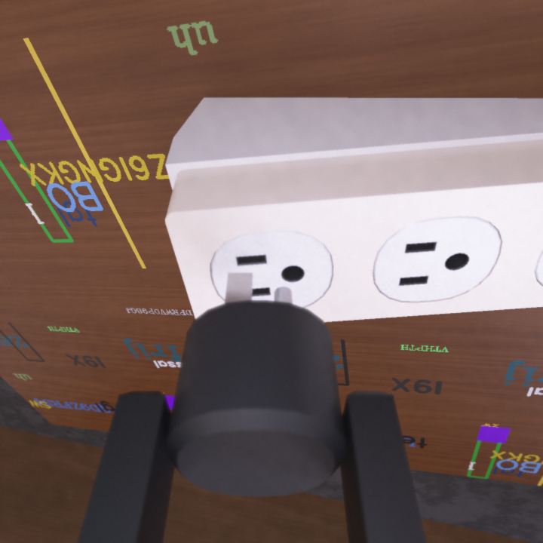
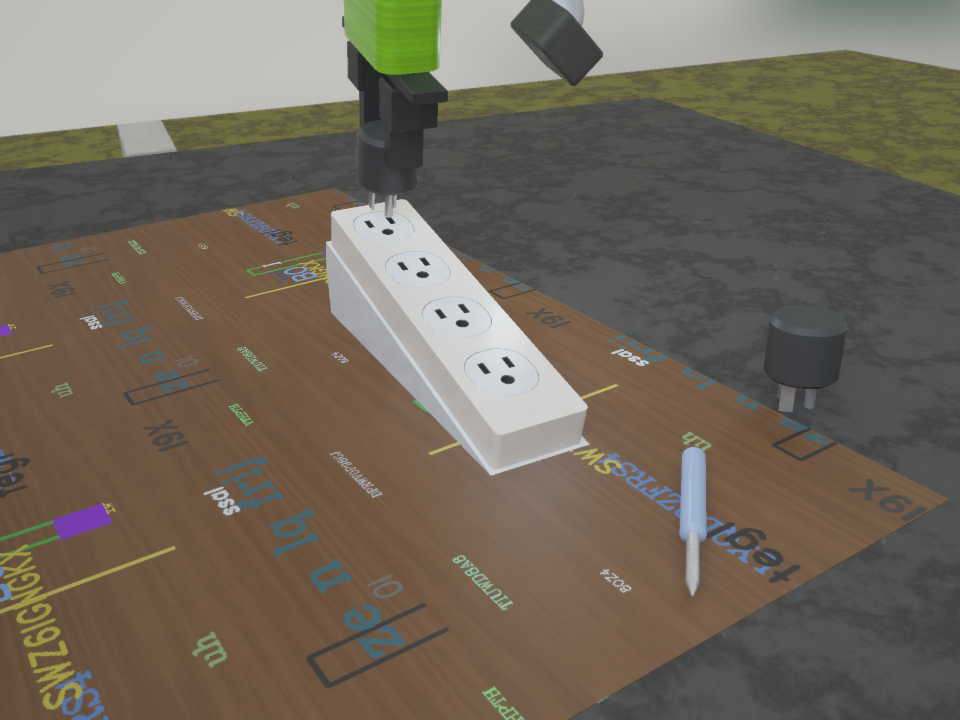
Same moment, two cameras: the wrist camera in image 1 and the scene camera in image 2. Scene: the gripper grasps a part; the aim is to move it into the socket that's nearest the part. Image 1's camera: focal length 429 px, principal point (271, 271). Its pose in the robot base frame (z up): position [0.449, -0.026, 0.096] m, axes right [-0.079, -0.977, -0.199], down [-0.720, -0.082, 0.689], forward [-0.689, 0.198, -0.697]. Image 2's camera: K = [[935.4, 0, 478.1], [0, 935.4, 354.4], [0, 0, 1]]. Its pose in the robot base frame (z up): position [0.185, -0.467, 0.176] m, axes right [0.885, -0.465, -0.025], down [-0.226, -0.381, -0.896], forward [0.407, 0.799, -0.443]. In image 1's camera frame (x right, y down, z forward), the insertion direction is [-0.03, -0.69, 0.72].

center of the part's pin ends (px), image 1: (260, 291)
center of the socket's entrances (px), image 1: (272, 275)
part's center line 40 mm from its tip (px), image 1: (257, 433)
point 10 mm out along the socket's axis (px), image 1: (273, 301)
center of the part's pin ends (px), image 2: (385, 210)
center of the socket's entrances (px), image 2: (383, 226)
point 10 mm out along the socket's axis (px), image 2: (383, 210)
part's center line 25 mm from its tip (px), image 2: (387, 169)
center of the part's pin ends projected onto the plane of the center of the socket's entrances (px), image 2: (384, 223)
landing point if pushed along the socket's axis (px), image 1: (260, 271)
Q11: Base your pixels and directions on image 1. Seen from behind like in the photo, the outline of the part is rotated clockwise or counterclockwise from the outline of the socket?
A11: clockwise
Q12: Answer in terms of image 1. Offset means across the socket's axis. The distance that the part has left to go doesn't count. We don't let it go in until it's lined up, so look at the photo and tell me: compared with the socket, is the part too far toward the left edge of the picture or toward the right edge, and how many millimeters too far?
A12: Toward the left edge, 3.2 mm
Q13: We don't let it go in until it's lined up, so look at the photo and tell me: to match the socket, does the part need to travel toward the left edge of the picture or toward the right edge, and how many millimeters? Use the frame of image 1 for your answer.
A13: Toward the right edge, 3.2 mm
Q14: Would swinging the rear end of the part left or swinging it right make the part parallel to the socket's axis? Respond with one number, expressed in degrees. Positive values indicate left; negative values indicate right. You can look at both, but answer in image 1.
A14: -1.5
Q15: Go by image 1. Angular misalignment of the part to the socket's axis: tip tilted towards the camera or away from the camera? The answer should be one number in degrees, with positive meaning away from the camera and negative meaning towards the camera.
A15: 2.2
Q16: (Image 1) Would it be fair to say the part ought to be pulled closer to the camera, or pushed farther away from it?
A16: pushed
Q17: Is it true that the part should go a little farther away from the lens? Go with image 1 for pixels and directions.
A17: Yes
